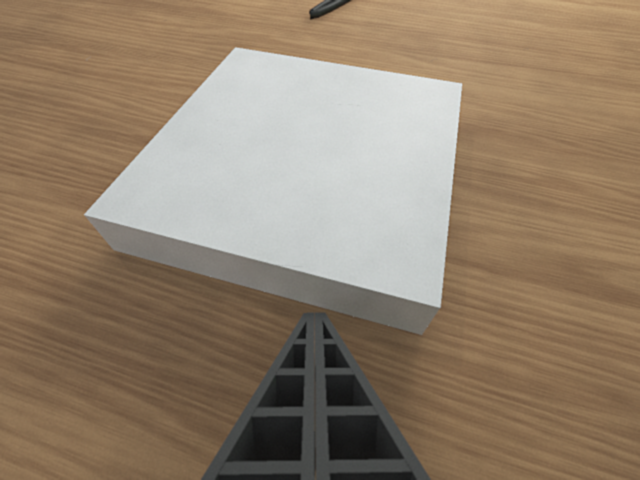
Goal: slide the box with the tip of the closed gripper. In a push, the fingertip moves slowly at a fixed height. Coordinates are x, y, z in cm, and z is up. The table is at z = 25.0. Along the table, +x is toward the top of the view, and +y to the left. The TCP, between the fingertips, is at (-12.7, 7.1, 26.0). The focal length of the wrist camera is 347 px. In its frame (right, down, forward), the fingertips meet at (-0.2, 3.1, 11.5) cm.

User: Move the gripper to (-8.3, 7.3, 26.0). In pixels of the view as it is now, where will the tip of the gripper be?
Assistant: (309, 229)

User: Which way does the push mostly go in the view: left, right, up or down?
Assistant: up

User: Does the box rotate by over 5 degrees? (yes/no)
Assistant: no

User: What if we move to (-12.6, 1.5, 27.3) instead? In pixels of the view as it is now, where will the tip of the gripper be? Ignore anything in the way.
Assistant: (498, 318)

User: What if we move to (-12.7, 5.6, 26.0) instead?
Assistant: (358, 334)

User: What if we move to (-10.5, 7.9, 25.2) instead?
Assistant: (293, 288)
